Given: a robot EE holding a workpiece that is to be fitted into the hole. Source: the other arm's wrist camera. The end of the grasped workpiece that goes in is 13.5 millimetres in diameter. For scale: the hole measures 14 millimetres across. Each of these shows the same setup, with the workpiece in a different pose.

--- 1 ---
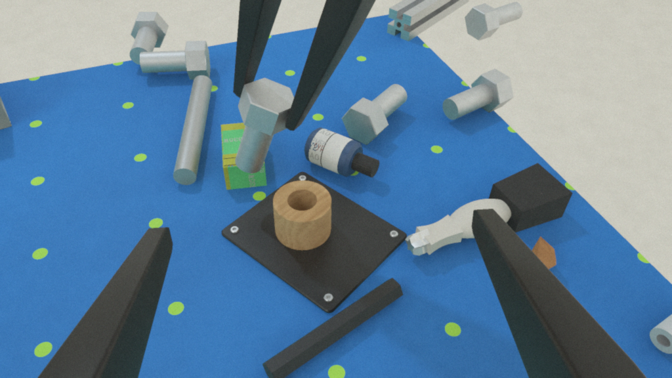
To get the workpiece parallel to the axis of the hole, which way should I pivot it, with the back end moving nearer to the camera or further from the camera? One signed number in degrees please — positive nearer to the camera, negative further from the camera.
-3
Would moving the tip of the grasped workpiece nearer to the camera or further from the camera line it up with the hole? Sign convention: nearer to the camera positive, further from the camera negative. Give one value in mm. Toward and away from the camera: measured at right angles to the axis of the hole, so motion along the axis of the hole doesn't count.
22.7
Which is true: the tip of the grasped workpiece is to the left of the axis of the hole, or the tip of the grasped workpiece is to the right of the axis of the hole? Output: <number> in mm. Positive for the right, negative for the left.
-24.1
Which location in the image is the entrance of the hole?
(302, 199)
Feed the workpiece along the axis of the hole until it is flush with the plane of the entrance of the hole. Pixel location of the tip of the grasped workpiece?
(249, 171)

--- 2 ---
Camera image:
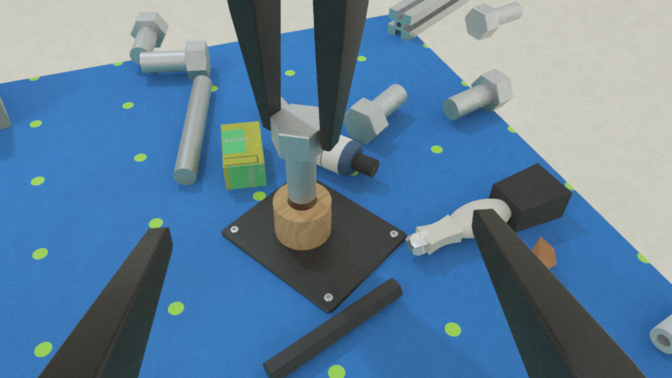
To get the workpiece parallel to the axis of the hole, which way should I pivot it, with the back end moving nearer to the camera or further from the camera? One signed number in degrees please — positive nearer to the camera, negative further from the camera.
0
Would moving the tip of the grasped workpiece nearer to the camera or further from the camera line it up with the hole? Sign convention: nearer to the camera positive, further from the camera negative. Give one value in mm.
0.0
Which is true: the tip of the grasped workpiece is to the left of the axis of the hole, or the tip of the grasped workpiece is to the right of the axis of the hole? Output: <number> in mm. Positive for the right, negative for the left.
0.0
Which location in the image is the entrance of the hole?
(302, 199)
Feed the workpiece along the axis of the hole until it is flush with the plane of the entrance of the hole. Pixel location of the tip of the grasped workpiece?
(302, 199)

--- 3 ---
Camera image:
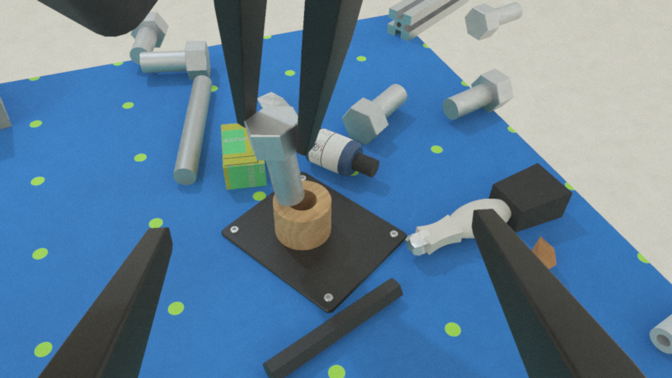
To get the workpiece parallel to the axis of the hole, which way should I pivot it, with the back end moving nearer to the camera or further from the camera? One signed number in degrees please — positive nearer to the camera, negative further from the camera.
4
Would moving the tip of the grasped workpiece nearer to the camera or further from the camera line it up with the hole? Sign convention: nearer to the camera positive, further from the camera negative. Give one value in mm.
-0.1
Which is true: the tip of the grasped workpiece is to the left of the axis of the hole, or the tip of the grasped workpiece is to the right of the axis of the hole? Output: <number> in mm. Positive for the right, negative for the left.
-5.5
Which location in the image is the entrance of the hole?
(302, 199)
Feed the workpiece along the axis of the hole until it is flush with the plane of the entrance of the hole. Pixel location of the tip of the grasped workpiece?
(290, 200)

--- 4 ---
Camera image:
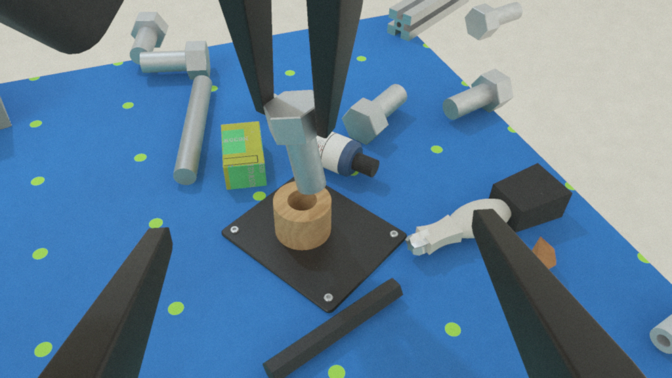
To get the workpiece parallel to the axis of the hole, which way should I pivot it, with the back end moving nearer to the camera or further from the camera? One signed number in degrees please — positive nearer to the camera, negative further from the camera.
6
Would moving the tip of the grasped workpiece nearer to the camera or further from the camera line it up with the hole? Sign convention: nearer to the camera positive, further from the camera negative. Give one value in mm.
-2.5
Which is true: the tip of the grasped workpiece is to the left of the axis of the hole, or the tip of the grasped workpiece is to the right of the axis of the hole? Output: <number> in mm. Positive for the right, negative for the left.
4.5
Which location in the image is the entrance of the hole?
(302, 199)
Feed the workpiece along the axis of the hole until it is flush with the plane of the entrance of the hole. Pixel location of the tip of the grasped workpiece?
(311, 203)

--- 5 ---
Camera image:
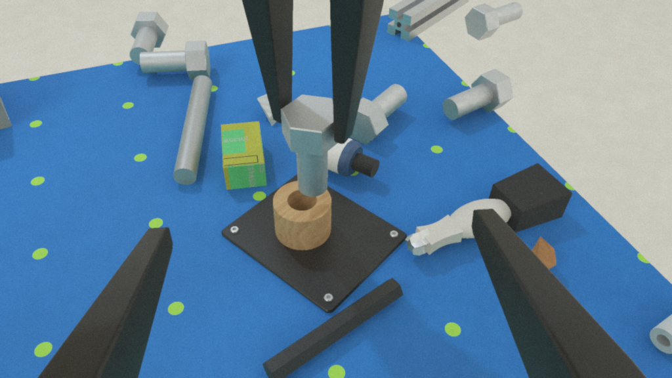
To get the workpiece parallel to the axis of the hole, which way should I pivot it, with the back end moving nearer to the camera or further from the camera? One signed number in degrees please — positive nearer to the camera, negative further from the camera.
-3
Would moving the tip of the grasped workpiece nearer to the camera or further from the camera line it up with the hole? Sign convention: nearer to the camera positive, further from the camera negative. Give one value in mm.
-2.3
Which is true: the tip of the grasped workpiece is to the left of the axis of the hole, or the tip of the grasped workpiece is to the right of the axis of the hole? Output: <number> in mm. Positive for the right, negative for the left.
5.0
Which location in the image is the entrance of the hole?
(302, 199)
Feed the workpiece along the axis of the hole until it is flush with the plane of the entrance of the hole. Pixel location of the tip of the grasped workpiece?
(312, 203)

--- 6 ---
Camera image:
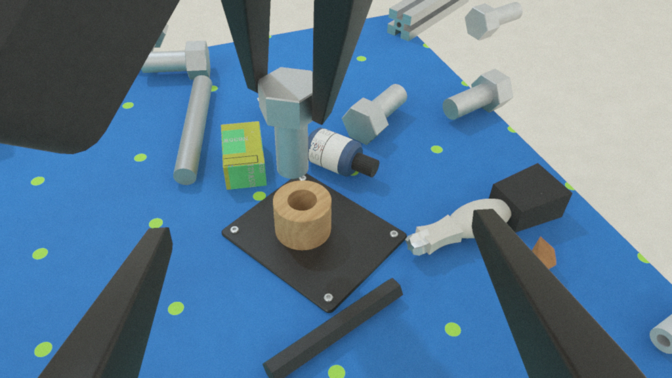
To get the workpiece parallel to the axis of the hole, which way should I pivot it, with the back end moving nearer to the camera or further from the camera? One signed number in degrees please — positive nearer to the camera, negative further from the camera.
0
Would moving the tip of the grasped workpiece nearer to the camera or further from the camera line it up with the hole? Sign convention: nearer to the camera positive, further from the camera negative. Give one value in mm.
-6.1
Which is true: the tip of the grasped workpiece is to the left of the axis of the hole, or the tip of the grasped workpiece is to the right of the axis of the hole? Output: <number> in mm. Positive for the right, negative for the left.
-3.7
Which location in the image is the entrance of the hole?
(302, 199)
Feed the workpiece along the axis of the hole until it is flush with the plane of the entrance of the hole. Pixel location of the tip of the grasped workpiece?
(294, 209)

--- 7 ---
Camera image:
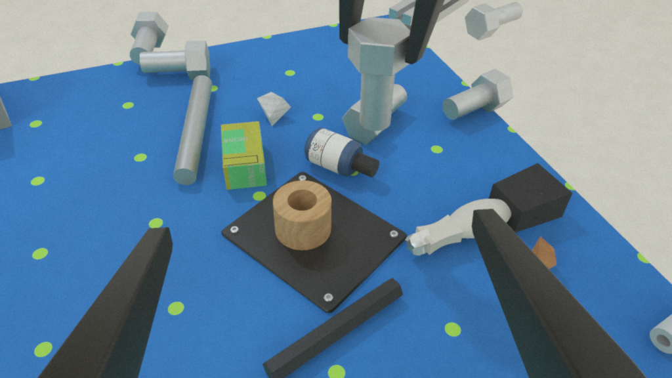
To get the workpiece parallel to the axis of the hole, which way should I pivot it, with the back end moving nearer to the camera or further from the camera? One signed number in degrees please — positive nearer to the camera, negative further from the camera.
1
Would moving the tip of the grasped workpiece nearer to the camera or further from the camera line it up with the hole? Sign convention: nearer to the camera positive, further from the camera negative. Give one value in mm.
10.3
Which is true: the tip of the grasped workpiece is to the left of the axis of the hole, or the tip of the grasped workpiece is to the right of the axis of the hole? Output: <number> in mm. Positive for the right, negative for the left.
31.9
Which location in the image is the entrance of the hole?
(302, 199)
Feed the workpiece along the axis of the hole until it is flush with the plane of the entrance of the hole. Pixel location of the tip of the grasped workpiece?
(369, 186)

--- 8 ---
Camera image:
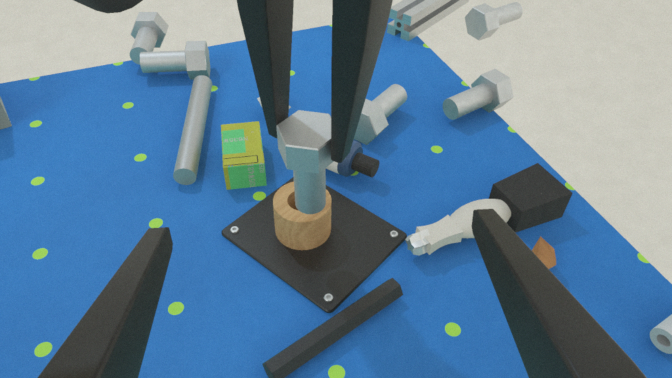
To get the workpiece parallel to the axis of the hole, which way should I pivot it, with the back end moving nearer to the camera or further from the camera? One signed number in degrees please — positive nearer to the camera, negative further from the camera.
-3
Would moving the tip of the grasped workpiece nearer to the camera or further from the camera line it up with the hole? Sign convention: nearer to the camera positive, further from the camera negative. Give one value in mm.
-12.6
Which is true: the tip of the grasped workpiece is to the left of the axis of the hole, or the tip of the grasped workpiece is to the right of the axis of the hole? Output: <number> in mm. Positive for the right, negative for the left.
3.8
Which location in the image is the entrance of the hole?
(302, 199)
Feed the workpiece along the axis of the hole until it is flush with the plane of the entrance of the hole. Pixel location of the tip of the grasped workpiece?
(310, 219)
